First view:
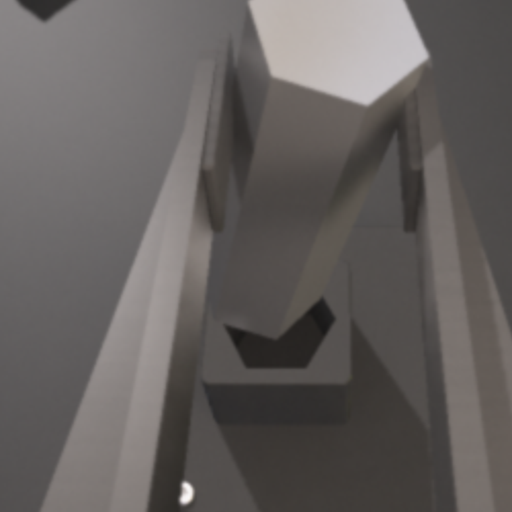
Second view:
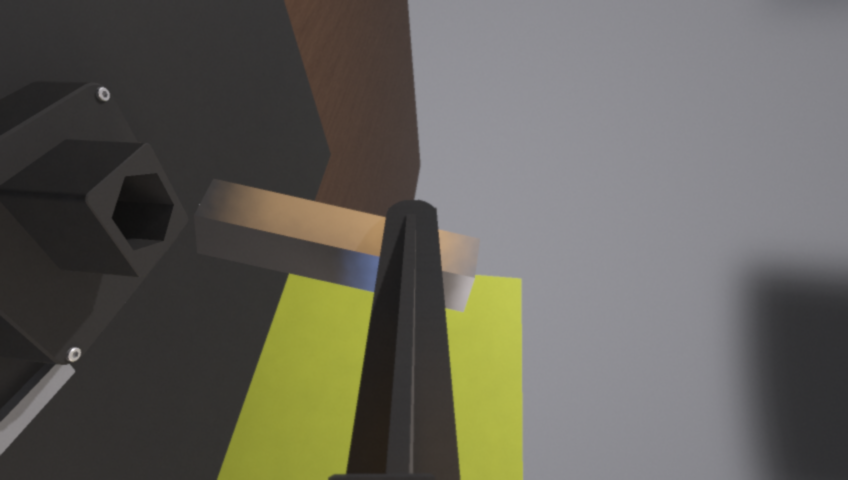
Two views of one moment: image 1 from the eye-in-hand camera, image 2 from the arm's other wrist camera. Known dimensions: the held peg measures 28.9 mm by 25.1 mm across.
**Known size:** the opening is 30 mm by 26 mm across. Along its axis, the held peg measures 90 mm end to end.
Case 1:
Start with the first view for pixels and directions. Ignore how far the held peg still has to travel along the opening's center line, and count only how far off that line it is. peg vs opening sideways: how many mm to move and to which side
3.0 mm, right
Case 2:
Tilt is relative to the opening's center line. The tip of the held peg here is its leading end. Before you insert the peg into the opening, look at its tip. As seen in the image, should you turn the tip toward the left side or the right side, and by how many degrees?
The right side, 11 degrees
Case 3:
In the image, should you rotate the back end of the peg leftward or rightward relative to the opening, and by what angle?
Leftward, 11°
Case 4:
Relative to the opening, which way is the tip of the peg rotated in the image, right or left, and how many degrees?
Left, 11 degrees
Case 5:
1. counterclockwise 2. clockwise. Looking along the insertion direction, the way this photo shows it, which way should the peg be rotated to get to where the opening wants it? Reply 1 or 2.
1
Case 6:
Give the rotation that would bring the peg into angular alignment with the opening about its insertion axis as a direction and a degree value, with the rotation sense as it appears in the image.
anticlockwise 13 deg
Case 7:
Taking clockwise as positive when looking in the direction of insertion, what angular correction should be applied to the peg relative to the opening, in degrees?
-13°
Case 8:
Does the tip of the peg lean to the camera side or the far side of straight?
It leans to the far side, by 2°.
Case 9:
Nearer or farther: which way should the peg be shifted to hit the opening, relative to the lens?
Farther
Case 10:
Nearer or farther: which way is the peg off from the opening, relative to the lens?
Nearer
